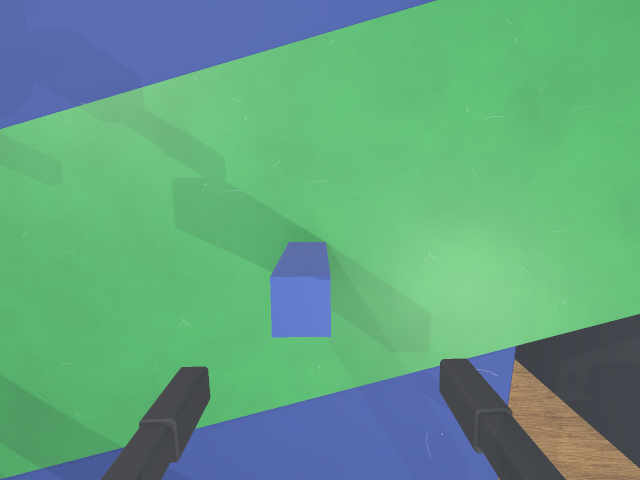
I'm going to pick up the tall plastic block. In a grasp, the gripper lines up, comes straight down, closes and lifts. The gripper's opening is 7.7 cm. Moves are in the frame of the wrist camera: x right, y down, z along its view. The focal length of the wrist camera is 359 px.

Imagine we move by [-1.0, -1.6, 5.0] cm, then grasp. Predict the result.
The fingers miss it, and close on air.
